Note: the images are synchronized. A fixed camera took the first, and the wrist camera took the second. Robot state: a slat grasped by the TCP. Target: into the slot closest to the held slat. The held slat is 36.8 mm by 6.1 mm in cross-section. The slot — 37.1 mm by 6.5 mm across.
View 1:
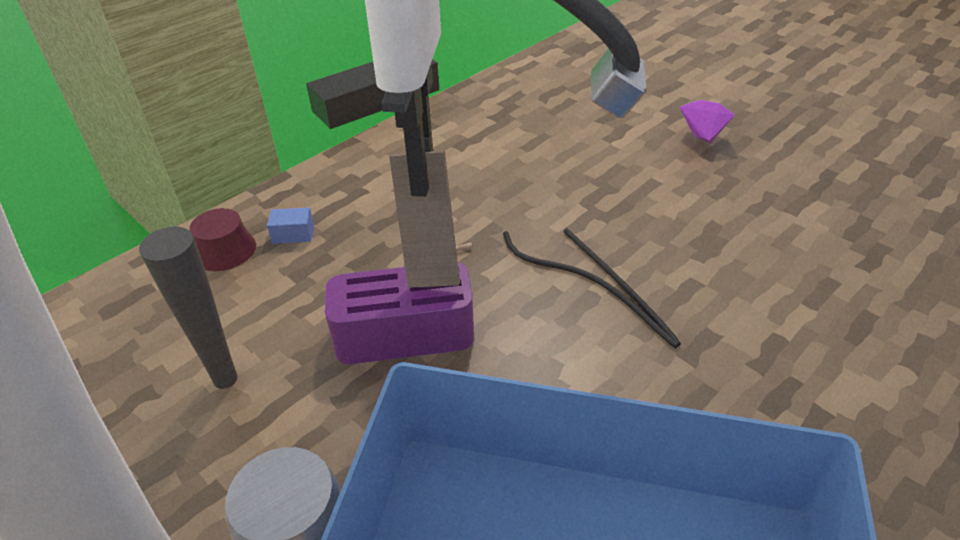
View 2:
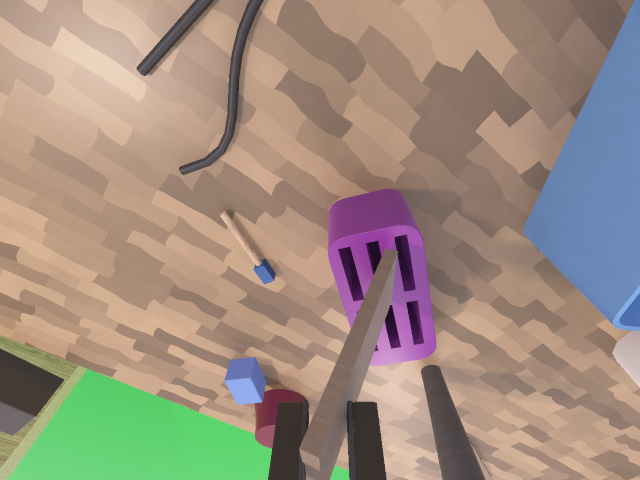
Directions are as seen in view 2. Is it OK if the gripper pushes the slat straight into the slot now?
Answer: No. Tilt the slat's back end 24 deg right, pivoting on its tip. Roll it 14 deg counterclockwise, as seen from its back end. Move the slat 4.4 mm left and 1.4 mm towards the camera. Then slide it straight in.

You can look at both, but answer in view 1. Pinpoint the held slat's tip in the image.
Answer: (433, 285)

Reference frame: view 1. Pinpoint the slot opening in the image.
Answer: (435, 285)

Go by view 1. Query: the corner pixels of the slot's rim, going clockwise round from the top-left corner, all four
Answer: (409, 285), (460, 279), (462, 285), (410, 291)

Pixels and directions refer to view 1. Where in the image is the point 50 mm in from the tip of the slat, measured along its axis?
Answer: (425, 217)

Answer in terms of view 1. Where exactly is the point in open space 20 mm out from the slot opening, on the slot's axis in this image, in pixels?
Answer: (433, 265)

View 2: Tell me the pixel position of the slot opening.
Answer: (378, 270)

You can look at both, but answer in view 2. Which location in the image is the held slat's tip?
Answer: (388, 276)

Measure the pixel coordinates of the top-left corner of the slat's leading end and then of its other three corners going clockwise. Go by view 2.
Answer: (385, 248), (398, 251), (391, 301), (380, 298)

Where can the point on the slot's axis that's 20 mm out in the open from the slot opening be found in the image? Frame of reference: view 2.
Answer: (383, 295)

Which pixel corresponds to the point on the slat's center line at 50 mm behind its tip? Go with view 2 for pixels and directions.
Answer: (357, 357)

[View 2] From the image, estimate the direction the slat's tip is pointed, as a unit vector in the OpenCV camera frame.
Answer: [0.39, -0.58, 0.71]

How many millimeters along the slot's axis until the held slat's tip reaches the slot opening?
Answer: 5.1 mm

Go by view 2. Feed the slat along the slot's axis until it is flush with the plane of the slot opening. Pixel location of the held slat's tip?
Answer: (387, 270)

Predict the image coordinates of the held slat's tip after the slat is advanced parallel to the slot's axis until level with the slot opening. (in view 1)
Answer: (434, 290)
